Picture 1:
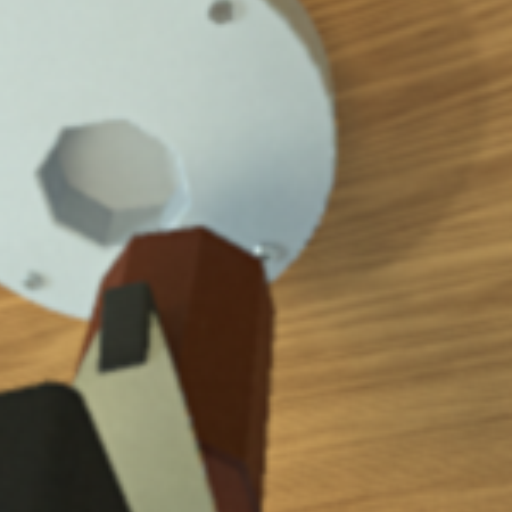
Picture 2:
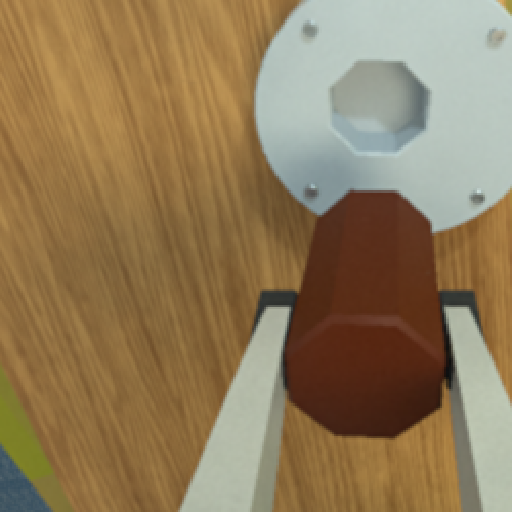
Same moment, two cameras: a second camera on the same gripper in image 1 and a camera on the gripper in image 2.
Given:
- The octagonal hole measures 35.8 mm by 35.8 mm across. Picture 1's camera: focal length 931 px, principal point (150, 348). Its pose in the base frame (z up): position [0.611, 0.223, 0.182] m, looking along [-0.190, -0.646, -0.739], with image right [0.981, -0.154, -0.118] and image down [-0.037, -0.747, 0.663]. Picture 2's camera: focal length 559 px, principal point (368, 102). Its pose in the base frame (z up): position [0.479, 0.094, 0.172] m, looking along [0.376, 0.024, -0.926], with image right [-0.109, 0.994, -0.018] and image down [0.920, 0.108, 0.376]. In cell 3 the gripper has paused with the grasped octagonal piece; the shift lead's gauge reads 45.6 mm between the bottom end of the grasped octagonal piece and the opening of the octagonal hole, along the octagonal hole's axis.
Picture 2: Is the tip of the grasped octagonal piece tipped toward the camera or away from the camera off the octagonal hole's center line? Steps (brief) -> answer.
If it were straight, the grasped octagonal piece would be seen about 36° from end-on
It's seen about 34° from end-on
Its rear end leans 36 - 34 = 2° toward the camera, so its tip points away from the camera
Answer: away

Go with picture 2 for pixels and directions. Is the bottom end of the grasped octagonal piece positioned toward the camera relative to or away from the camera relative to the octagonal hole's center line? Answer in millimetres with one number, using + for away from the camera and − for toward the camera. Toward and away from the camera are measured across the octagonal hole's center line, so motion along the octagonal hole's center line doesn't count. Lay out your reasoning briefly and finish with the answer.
Picture 2: tip at (374, 237), octagonal hole at (378, 109)
Picture 1: tip at (188, 291), octagonal hole at (112, 188)
Let g be the gap along the axis, d the offset away from picture 2's camera, and s the offset to the right in picture 2
s ≈ -1.2 mm
In picture 2 it looks 39.5 mm out along the axis: 0.39 g + 0.92 d + 0.01 s = 39.5
In picture 1 it looks 16.2 mm out along the axis: 0.55 g - 0.41 d - 0.73 s = 16.2
Solving: g = 45.5 mm, d = 23.7 mm
Answer: +23.7
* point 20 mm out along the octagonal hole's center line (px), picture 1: (100, 234)
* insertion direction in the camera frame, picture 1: [0.12, -0.66, 0.74]
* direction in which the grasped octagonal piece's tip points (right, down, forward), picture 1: [0.14, -0.69, 0.71]
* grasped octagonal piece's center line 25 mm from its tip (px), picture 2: (370, 291)
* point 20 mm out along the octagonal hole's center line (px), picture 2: (378, 133)
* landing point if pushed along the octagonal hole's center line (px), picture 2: (375, 166)
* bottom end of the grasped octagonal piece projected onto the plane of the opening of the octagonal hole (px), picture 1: (205, 177)
